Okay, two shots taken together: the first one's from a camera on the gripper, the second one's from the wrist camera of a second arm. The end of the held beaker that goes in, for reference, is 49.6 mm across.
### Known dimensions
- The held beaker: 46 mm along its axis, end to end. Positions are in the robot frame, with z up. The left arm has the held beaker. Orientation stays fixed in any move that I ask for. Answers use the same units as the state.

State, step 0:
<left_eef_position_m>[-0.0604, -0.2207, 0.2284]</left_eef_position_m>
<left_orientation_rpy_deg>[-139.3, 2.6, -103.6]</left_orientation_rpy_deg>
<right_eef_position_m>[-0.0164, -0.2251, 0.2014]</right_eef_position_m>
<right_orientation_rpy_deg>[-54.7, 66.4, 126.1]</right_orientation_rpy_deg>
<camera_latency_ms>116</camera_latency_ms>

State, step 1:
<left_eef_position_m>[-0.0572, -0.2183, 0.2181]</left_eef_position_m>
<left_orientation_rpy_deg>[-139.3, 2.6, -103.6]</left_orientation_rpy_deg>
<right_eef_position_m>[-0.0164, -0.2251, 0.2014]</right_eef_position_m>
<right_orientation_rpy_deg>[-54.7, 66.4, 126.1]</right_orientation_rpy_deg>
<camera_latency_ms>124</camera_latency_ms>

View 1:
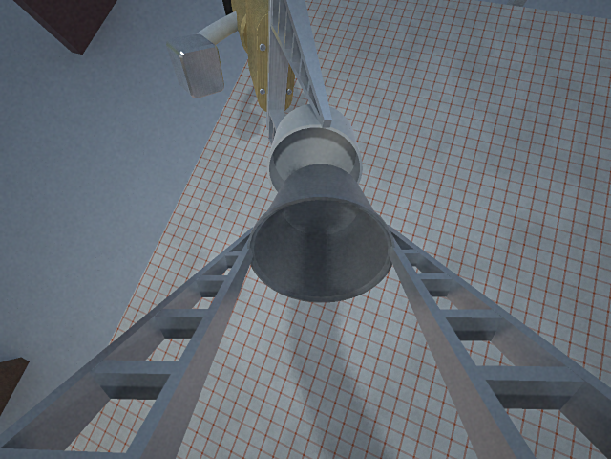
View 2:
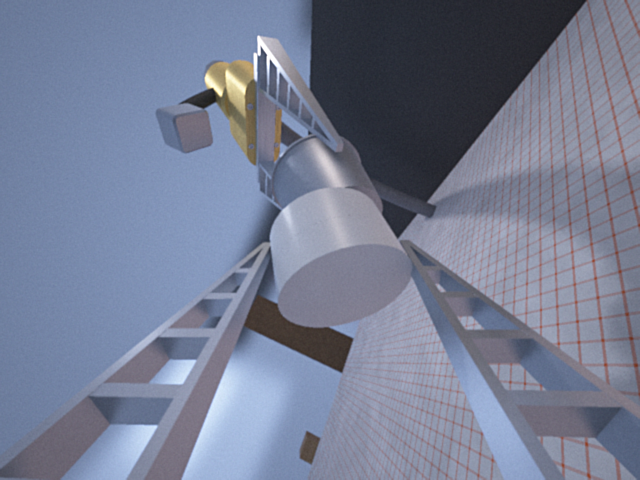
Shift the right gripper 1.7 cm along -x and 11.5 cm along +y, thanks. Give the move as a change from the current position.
[-0.0170, 0.1150, 0.0000]
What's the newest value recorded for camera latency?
124 ms
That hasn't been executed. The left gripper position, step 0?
[-0.0604, -0.2207, 0.2284]
